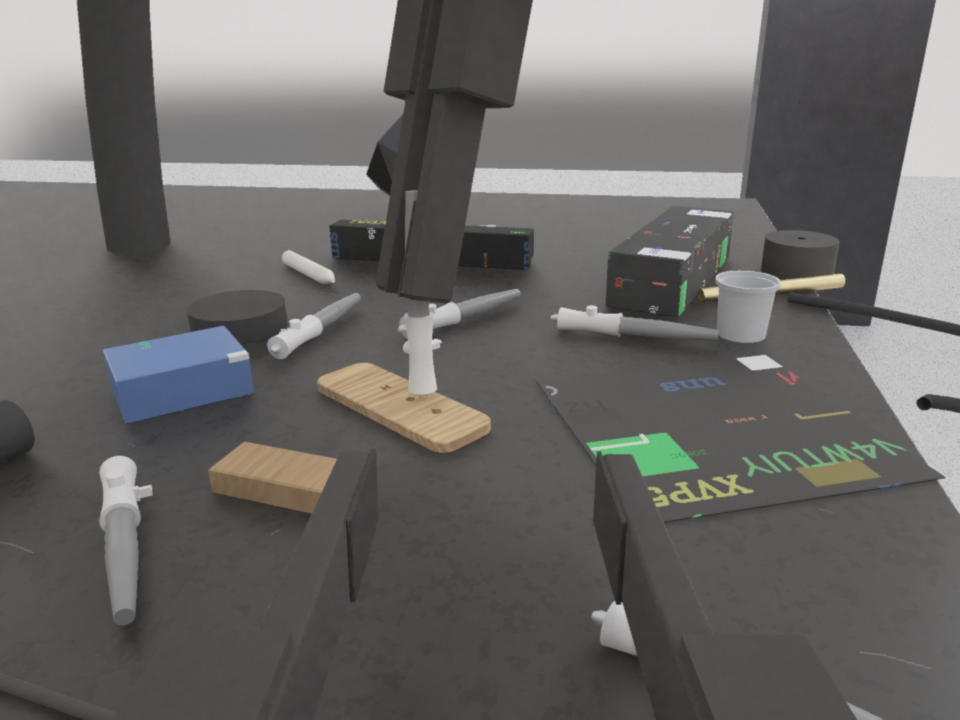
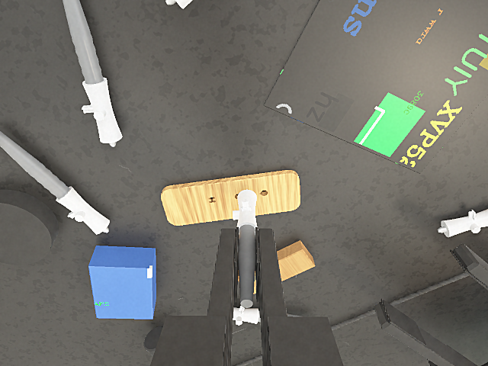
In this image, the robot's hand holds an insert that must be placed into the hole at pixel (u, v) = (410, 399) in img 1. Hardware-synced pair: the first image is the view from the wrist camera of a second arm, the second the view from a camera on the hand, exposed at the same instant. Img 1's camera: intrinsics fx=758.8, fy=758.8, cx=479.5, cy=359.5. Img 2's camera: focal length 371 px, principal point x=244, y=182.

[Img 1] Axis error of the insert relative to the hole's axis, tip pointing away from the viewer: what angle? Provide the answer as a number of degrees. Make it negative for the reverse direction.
-5
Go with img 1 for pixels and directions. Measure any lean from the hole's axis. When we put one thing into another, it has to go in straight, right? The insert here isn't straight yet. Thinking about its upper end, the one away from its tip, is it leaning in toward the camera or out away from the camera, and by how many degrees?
Out away from the camera, 5 degrees.
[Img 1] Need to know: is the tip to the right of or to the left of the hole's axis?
right
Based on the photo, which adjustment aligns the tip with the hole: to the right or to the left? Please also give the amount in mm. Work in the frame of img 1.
5 mm left
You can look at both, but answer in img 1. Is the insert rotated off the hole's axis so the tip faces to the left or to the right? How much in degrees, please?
0°
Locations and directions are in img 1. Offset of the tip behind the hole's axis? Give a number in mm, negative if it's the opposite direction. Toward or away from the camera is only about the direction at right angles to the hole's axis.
-3
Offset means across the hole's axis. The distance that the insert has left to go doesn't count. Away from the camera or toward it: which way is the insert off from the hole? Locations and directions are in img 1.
toward
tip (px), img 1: x=423, y=400
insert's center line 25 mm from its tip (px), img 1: x=420, y=338
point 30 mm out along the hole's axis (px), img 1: x=406, y=327
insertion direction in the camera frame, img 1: [0.02, 0.92, 0.40]
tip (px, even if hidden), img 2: x=247, y=193
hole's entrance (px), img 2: x=238, y=196
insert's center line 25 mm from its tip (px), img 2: x=247, y=219
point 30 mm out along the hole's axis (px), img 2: x=241, y=231
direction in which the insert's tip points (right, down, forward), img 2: [0.01, -0.52, 0.85]
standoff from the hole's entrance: 1 mm
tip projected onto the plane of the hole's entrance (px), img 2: x=247, y=192
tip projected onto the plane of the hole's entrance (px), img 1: x=423, y=401
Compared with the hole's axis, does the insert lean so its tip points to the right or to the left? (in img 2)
right
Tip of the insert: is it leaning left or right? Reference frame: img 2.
Right.
